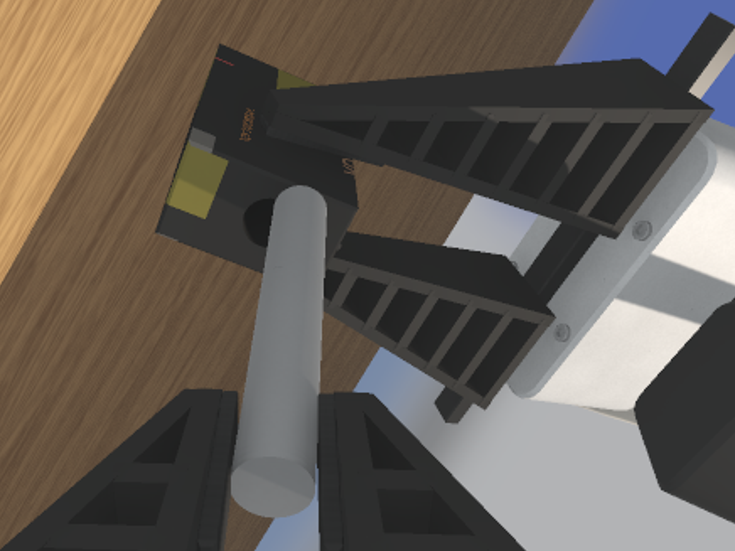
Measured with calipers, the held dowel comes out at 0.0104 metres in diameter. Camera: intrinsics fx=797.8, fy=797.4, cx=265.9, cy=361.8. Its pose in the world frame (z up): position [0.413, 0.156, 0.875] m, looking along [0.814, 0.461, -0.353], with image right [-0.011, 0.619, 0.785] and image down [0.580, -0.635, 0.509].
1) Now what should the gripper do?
Swing the held dowel's tail end 2° right, pivoting on its tip. Shift the held dowel 5.9 mm left and 3.3 mm away from the camera. Then slide it straight in.

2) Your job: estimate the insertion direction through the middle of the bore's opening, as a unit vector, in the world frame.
[0.31, 0.77, -0.55]

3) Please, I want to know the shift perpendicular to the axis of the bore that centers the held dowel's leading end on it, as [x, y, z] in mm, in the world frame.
[3.1, -4.3, -4.2]

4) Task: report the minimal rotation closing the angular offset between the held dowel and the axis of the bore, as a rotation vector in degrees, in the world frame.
[-2, 0, -1]

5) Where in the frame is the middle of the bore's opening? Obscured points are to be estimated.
[269, 223]

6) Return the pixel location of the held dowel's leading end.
[300, 210]

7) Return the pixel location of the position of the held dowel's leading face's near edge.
[301, 185]

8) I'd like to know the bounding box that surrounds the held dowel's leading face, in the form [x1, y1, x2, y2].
[273, 185, 326, 234]

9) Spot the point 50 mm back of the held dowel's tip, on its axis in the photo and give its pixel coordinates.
[284, 362]

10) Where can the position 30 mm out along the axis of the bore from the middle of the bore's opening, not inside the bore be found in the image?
[262, 304]

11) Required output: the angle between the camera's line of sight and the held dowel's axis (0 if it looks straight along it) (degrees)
26°

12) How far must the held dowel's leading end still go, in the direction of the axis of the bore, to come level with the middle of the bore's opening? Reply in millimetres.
0.3 mm

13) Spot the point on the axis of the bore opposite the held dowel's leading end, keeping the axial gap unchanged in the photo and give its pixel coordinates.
[269, 224]

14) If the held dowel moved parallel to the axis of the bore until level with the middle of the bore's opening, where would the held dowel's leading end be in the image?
[300, 209]

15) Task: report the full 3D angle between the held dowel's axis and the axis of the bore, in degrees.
2°
